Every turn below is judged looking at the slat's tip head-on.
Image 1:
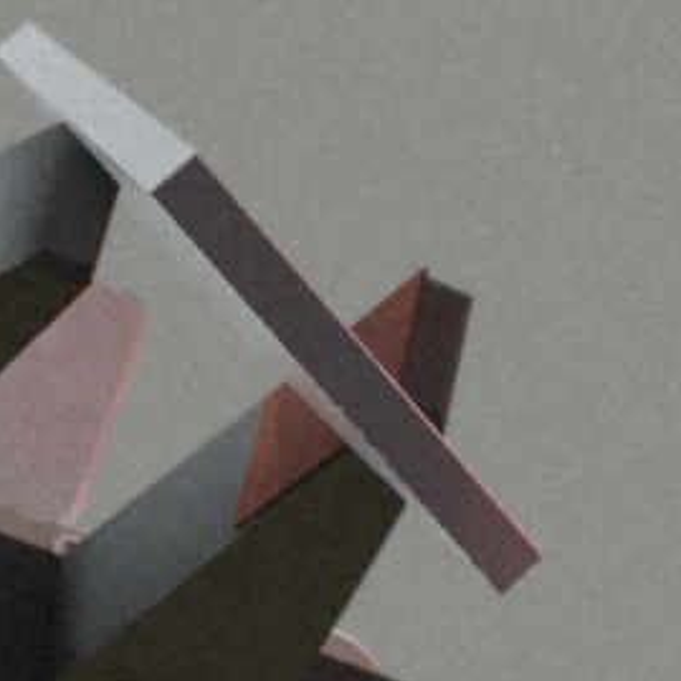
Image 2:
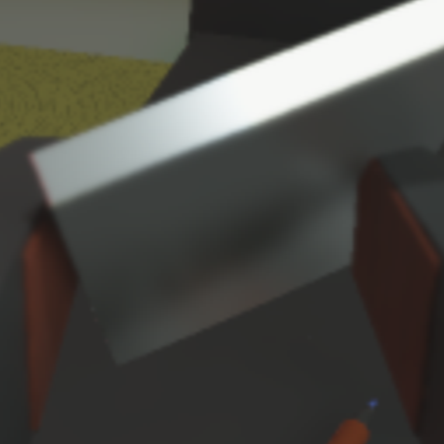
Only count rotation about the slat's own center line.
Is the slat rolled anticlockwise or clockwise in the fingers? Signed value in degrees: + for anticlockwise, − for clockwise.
-24.9

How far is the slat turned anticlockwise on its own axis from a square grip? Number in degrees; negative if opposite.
-24.9
